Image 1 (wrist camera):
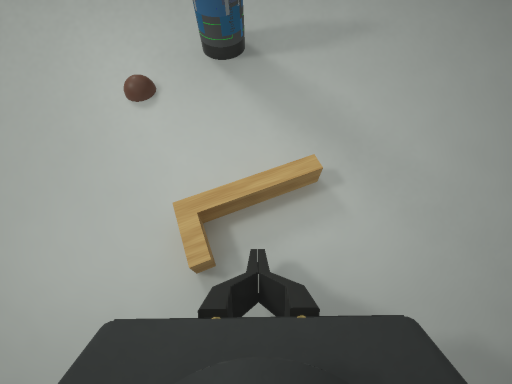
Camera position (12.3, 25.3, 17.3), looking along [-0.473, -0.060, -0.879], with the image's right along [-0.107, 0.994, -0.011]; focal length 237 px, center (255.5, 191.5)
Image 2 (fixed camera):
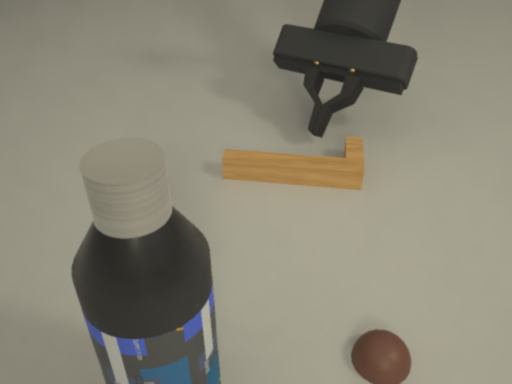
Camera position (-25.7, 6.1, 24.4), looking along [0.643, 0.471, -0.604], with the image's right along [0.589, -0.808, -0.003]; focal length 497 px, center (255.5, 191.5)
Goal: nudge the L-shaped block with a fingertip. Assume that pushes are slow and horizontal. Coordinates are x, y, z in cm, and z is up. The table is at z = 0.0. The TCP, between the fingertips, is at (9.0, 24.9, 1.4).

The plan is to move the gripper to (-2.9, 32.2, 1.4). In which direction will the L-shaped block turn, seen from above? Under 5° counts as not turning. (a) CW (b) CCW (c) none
c
